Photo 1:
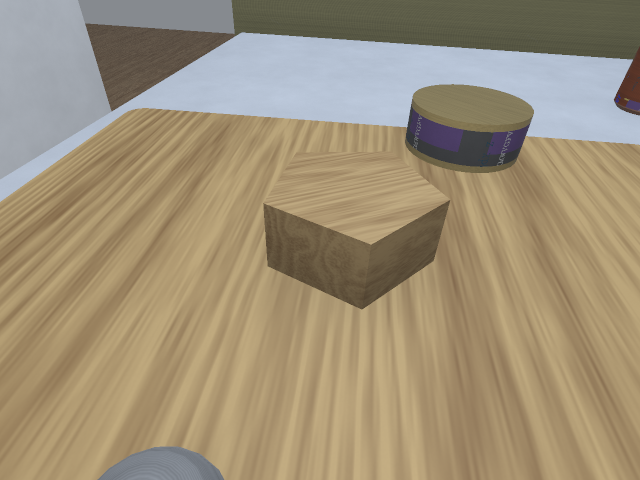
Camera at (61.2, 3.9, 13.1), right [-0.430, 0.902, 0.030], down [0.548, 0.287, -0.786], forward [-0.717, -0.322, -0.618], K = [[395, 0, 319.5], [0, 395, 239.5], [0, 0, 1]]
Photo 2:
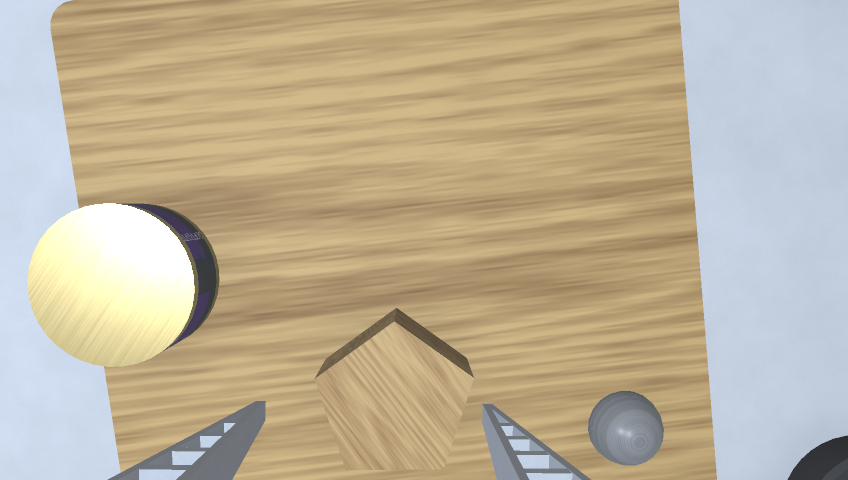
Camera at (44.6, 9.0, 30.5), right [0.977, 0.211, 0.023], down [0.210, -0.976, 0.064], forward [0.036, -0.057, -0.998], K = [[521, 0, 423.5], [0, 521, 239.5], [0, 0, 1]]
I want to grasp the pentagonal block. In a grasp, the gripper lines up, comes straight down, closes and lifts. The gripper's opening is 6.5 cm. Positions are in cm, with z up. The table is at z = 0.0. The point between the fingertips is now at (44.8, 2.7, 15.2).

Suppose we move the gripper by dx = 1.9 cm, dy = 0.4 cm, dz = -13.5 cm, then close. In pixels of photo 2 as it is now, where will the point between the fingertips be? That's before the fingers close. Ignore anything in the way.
(427, 317)

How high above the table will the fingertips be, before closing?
1.7 cm

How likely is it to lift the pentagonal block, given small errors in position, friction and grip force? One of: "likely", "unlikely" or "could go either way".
unlikely

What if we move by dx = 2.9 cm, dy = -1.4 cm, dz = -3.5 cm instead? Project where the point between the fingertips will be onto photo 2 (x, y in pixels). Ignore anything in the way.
(450, 425)

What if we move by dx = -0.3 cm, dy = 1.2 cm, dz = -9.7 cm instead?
(387, 309)
